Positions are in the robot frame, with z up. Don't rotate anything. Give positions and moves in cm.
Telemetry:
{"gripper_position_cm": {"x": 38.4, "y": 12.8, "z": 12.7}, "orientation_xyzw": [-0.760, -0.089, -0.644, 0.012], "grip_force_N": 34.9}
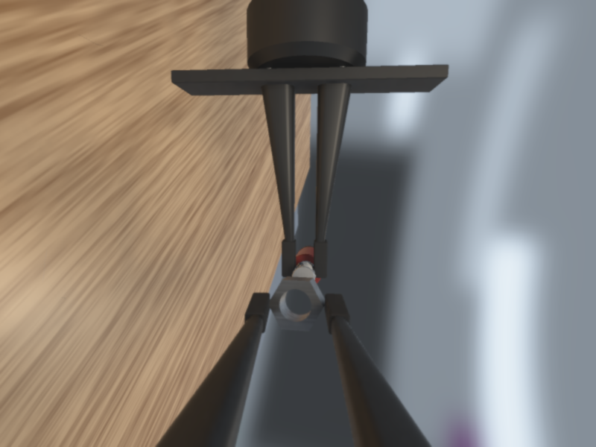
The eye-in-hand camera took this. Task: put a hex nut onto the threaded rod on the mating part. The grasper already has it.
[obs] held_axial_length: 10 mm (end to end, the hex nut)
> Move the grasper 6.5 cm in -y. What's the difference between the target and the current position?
{"x": 0.0, "y": -6.5, "z": 0.0}
